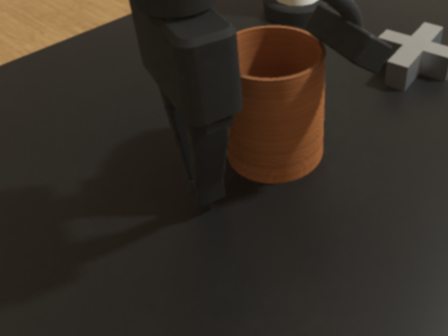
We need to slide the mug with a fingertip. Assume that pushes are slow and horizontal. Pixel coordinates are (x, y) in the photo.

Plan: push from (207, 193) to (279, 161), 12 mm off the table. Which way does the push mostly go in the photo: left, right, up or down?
right

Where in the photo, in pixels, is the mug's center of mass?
(266, 112)

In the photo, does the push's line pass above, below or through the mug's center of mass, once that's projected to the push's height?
Below it

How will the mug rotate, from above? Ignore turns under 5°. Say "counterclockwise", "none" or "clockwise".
counterclockwise
